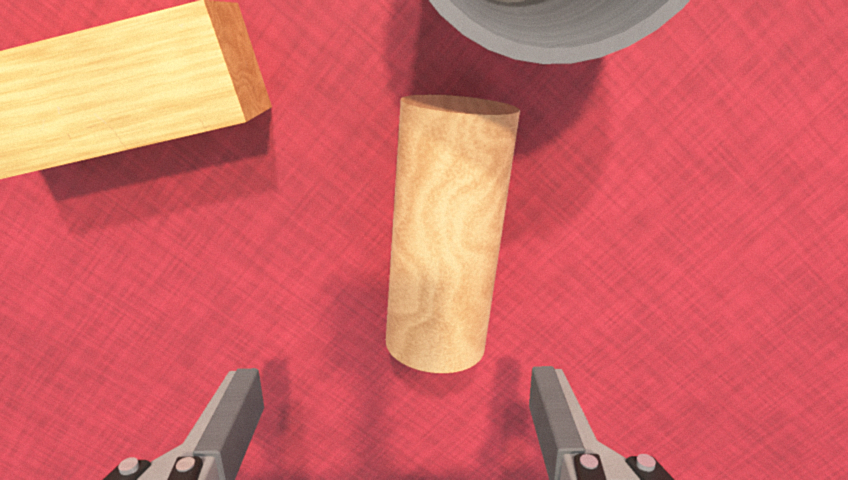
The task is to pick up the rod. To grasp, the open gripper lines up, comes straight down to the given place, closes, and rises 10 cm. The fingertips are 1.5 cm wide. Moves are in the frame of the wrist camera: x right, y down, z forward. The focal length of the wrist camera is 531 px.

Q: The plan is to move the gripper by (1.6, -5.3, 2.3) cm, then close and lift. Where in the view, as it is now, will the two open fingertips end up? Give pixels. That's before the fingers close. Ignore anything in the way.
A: (322, 237) and (560, 235)

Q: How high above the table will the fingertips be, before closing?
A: 1.2 cm

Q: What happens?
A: It's held firmly, and lifts cleanly.

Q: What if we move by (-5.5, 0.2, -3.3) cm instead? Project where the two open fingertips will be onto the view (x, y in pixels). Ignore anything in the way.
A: (32, 430) and (360, 427)

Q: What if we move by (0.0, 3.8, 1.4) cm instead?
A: (273, 478) and (522, 477)

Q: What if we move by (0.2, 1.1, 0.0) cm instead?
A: (268, 419) and (536, 417)

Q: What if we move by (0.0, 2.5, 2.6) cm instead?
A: (282, 433) and (516, 431)

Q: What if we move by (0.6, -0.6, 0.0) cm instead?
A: (280, 371) and (548, 369)

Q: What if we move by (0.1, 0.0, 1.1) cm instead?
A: (274, 380) and (527, 378)

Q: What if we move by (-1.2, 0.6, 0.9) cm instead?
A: (236, 397) and (491, 395)
